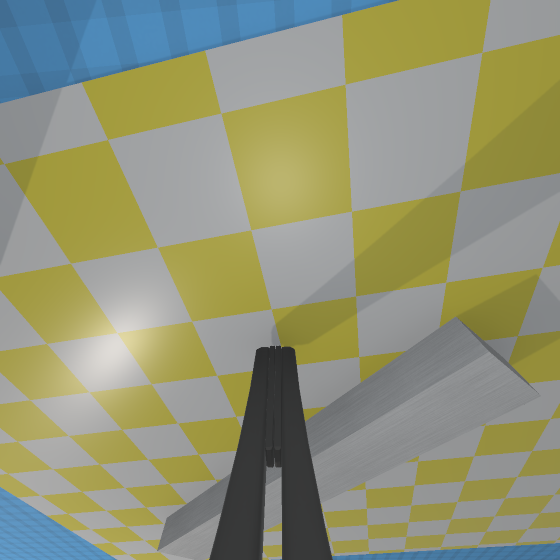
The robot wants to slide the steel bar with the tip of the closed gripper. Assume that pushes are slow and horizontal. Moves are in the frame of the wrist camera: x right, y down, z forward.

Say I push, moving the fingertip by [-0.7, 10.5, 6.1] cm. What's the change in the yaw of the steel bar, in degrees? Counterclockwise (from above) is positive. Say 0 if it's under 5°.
8

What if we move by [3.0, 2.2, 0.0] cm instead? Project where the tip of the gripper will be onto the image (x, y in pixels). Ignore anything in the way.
[359, 415]
